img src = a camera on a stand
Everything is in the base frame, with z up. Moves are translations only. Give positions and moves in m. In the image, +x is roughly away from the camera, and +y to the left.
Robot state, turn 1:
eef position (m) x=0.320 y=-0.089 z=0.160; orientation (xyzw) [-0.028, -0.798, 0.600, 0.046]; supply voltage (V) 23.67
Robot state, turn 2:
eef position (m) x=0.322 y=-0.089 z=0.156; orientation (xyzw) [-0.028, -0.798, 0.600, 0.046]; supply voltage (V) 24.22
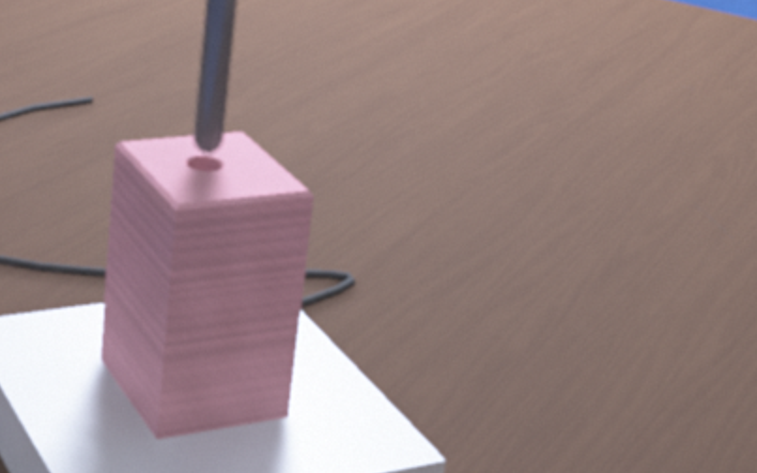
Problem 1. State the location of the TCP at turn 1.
x=0.320 y=-0.089 z=0.160
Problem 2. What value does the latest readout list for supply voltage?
24.22 V
